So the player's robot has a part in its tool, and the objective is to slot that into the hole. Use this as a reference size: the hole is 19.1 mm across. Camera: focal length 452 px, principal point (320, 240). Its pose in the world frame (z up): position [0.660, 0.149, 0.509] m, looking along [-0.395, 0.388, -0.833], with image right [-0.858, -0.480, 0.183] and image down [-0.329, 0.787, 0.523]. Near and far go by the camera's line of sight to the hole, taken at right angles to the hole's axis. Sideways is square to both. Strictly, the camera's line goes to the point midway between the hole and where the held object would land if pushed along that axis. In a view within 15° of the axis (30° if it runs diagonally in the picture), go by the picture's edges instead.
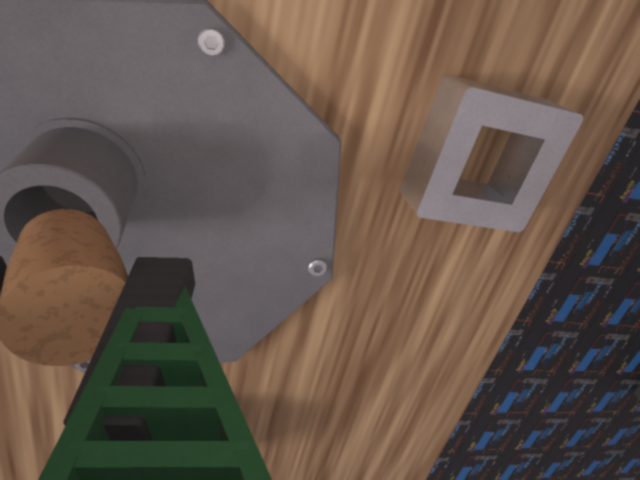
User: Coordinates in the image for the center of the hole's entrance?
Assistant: (53, 224)
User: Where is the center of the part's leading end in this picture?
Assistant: (65, 244)
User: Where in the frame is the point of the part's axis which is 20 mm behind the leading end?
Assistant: (70, 304)
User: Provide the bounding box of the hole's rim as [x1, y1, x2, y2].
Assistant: [3, 185, 99, 259]
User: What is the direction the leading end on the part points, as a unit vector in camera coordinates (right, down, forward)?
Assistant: [-0.46, -0.49, 0.74]
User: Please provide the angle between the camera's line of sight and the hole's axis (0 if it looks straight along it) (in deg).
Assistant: 34°
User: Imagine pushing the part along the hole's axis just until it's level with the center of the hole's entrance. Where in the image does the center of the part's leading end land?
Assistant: (82, 214)
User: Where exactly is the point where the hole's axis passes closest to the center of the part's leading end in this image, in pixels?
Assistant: (33, 256)
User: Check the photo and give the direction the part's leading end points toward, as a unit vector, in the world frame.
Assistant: [0.26, 0.12, -0.96]
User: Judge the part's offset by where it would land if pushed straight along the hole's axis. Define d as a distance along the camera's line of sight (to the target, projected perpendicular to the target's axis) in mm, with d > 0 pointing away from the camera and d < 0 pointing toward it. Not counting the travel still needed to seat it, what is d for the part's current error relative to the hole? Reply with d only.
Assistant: -5.6
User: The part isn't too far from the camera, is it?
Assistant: No, it isn't.
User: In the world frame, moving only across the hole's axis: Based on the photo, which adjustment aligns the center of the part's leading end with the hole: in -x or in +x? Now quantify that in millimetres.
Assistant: +x, 4.8 mm
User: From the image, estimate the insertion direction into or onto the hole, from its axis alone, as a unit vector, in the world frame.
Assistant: [0.00, 0.00, -1.00]
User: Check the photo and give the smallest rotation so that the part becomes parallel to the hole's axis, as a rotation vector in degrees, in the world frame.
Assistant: [-7, 15, 0]
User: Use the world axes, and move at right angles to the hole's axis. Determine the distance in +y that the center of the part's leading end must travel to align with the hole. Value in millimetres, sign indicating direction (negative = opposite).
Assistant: 4.9
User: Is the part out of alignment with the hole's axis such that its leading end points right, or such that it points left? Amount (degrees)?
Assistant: left, 14°
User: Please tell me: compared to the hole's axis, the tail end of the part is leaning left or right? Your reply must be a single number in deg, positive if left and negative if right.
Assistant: -14
